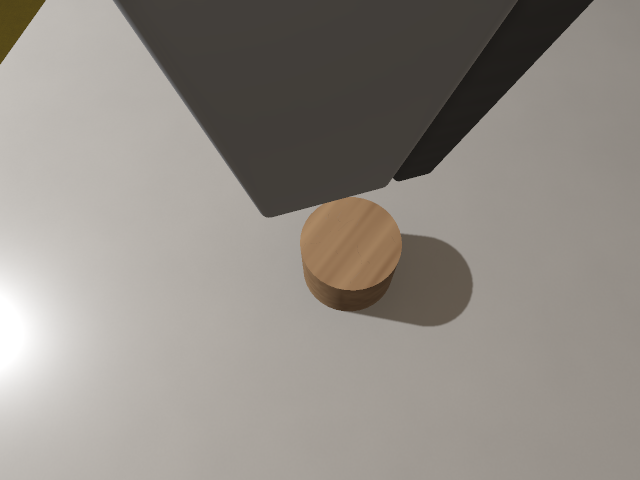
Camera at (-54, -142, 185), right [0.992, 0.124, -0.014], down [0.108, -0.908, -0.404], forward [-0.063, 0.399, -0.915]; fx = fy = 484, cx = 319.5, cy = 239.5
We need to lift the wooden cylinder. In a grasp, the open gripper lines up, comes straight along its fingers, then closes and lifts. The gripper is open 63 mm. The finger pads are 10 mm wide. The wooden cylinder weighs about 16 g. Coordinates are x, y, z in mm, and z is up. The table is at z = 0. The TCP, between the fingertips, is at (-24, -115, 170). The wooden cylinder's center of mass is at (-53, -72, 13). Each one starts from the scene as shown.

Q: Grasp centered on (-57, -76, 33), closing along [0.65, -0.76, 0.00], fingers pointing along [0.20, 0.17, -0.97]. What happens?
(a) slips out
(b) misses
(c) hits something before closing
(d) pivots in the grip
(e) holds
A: b

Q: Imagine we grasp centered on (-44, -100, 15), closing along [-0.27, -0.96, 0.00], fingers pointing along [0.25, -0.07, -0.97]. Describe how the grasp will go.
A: A finger hits the wooden cylinder on the way in.

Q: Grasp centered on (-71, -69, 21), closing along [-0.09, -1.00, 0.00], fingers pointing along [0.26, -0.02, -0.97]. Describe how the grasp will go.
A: A finger catches its edge, and pushes it aside.

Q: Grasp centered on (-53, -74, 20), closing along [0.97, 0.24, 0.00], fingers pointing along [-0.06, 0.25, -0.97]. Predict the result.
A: It's held firmly, and lifts cleanly.

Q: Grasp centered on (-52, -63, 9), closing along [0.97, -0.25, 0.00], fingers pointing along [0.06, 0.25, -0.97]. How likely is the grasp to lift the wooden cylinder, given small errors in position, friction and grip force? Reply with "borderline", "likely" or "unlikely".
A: likely

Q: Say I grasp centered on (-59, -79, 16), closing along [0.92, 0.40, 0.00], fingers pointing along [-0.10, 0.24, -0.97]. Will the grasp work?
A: Yes

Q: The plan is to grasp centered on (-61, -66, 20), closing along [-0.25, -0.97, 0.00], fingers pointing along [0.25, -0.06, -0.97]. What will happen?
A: It's held firmly, and lifts cleanly.

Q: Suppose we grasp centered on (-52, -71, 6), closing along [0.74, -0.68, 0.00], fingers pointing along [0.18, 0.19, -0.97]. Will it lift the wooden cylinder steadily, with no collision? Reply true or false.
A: true

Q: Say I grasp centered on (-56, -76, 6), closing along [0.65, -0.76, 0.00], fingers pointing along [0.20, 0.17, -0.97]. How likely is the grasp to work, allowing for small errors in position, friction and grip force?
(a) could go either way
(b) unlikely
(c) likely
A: c
